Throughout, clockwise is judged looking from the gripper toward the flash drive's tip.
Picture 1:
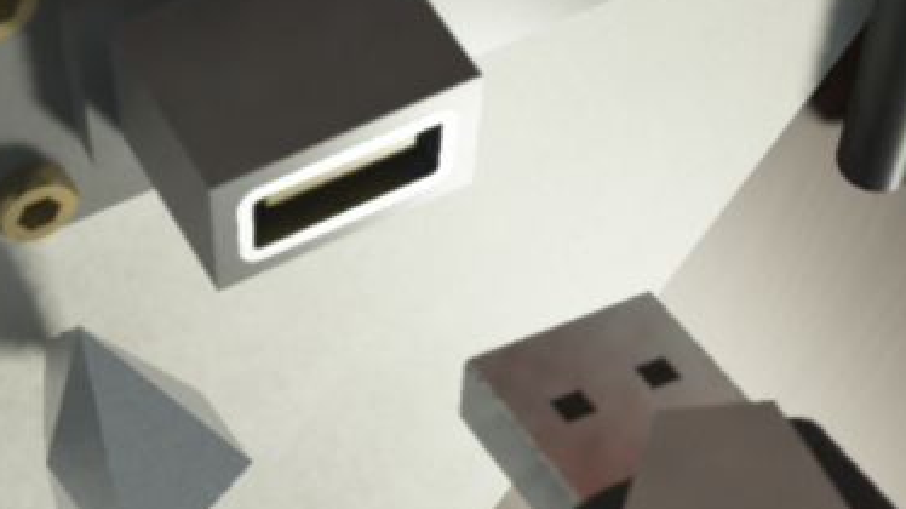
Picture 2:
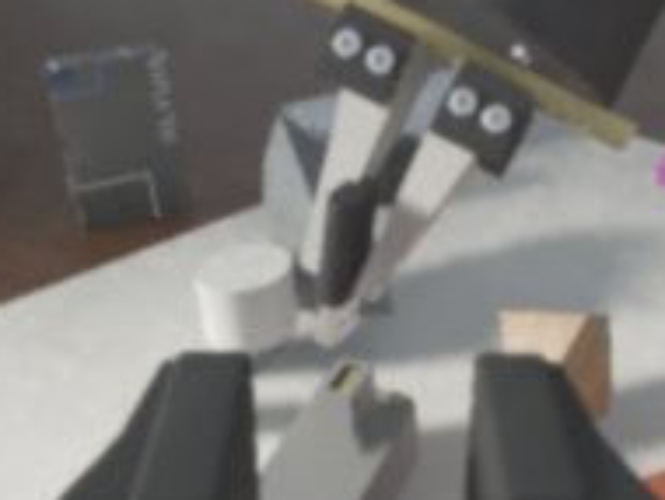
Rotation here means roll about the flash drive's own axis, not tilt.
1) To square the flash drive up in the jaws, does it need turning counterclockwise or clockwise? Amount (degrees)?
counterclockwise, 6°
